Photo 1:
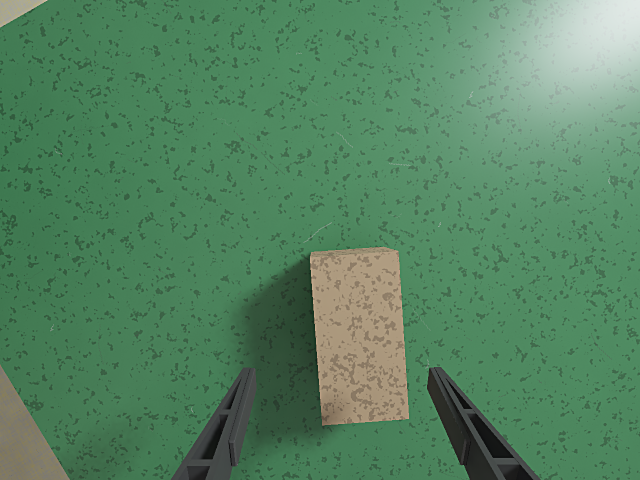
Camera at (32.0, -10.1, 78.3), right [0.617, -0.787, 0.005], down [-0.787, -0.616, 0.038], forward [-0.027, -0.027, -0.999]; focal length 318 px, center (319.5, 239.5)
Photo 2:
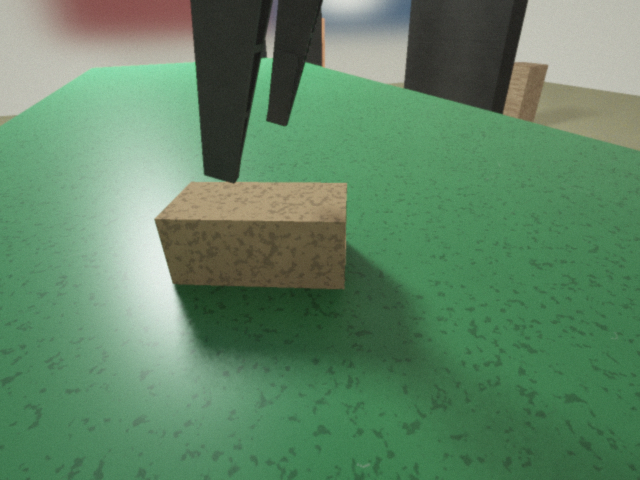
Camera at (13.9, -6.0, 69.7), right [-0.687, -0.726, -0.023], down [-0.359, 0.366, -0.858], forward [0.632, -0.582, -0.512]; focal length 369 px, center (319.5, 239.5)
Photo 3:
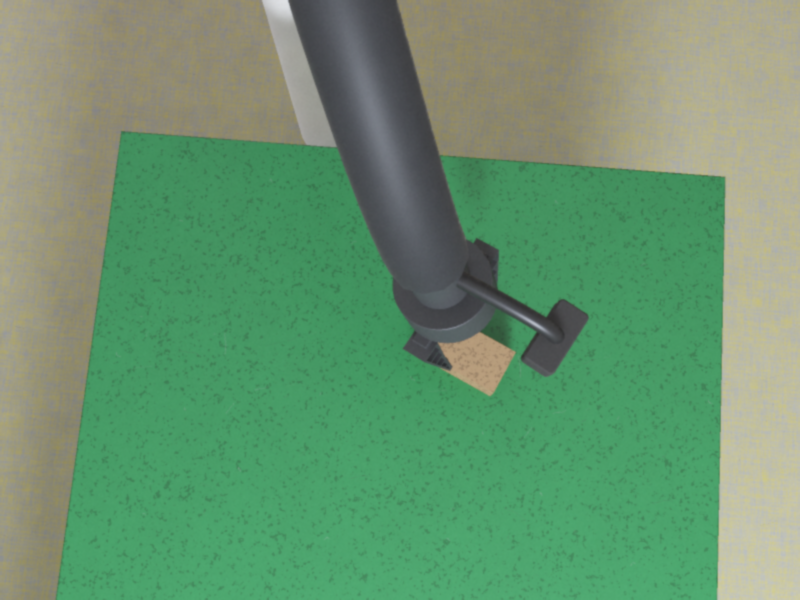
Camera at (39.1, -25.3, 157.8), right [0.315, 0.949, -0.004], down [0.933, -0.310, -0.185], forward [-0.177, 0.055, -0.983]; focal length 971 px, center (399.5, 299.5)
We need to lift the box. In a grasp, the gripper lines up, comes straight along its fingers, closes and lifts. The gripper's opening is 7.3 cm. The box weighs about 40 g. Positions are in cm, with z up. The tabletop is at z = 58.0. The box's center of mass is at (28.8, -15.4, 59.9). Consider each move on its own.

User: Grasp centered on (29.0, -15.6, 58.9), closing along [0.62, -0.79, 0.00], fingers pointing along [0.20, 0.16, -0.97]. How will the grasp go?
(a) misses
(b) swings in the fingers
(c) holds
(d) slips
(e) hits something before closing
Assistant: c

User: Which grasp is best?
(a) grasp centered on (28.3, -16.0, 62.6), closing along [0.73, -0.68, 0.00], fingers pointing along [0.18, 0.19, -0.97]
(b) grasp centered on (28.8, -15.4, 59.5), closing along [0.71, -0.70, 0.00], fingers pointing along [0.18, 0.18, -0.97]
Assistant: (b)

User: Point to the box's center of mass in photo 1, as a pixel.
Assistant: (355, 327)

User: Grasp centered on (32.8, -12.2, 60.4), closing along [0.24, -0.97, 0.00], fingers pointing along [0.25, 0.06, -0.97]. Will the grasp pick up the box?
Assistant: No

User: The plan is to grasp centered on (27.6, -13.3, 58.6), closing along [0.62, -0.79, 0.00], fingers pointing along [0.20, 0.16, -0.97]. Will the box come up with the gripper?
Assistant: No

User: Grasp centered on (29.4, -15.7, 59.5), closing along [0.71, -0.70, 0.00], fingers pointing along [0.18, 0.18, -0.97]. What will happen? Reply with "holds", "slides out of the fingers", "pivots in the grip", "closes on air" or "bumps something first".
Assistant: holds

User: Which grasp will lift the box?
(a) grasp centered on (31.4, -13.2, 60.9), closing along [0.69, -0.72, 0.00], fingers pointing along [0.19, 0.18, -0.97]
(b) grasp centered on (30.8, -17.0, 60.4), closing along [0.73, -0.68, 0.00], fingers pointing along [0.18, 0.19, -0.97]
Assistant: (a)

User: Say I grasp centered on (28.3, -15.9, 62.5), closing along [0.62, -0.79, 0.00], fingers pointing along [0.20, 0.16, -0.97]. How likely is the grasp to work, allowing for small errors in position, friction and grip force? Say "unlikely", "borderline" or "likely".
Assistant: unlikely

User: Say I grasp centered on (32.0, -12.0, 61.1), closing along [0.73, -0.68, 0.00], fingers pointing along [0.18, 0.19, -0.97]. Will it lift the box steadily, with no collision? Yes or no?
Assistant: Yes

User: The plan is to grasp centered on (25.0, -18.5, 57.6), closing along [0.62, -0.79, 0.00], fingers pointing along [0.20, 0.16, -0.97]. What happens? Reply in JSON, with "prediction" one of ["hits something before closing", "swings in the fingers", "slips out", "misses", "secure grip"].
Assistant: {"prediction": "hits something before closing"}
